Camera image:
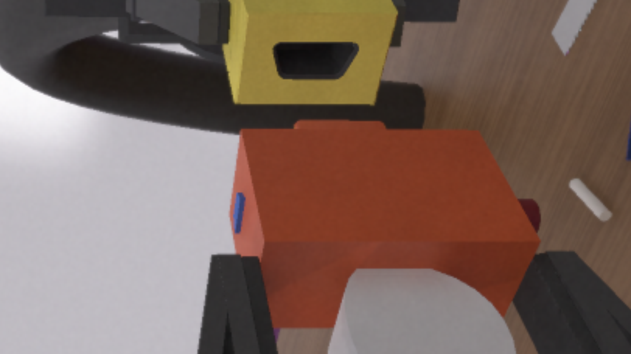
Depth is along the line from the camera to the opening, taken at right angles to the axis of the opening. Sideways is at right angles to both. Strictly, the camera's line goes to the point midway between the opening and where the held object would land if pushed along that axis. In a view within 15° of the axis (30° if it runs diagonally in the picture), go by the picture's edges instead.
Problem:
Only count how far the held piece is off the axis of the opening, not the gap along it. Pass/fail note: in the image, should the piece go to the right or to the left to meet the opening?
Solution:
To the right

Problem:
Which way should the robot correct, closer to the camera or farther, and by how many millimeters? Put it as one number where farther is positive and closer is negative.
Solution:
+2.8 mm

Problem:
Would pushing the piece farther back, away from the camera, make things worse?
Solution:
No

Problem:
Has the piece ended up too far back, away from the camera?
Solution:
No
